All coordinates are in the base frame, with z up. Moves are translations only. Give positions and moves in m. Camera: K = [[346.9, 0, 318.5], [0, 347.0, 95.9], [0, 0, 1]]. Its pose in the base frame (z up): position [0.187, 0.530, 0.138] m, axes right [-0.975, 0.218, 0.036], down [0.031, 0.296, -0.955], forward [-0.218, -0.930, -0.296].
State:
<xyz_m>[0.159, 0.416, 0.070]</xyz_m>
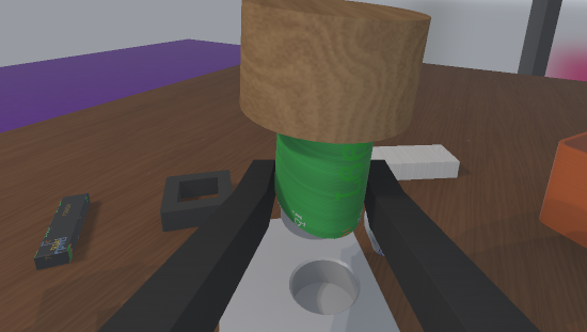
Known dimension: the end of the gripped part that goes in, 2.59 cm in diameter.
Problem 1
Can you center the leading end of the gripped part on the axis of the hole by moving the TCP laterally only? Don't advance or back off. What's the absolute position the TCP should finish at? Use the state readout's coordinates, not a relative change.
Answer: [0.154, 0.420, 0.070]
